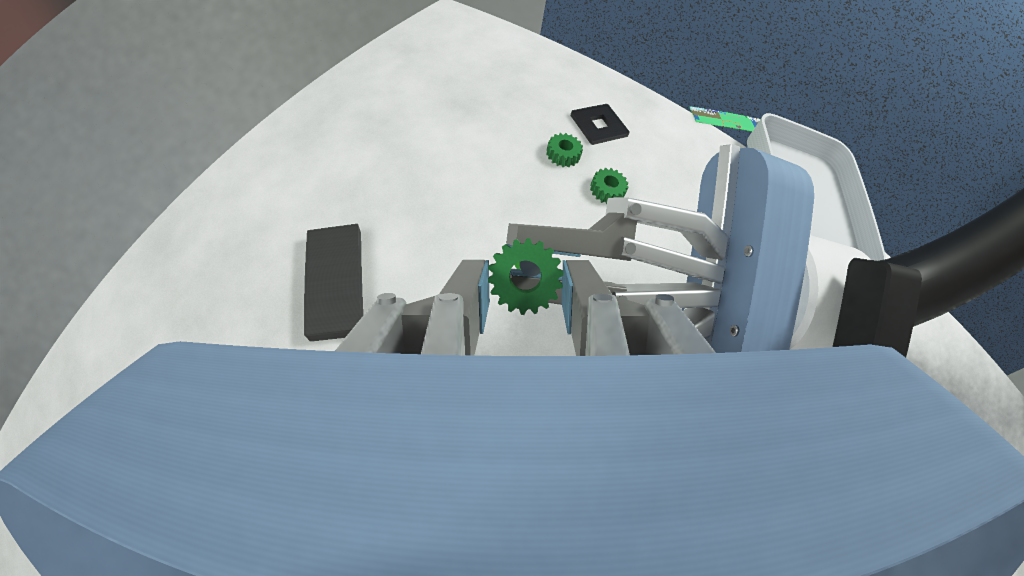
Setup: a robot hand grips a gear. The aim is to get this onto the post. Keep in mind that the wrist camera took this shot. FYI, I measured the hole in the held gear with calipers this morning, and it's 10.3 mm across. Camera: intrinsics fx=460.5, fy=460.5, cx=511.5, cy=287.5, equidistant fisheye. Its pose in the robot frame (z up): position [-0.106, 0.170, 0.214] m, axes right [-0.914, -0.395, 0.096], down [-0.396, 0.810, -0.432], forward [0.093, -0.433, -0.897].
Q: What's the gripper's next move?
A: Shift the gear 2 mm right and 3 mm toward the top of the picture. Then slide it straight on.

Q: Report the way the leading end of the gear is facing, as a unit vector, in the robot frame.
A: [0.11, -0.53, -0.84]

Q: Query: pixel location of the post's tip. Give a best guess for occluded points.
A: (531, 264)

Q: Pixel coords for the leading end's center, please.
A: (525, 274)

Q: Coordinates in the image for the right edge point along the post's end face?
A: (544, 264)

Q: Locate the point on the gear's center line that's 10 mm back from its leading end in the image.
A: (525, 277)

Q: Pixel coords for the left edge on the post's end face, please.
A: (519, 264)

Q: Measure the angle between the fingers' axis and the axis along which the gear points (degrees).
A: 12.9°

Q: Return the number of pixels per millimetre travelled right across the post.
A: 3.0

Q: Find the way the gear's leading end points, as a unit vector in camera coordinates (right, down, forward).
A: [0.03, -0.11, 0.99]

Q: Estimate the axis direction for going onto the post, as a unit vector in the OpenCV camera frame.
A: [0.03, -0.11, 0.99]

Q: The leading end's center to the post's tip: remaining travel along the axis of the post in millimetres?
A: Can't tell exactly when looking along the axis: roughly 0 to 12 mm. A side view would help.

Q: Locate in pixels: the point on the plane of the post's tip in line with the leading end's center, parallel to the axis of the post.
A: (525, 274)

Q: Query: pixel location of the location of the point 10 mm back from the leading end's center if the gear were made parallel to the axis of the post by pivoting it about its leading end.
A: (525, 277)
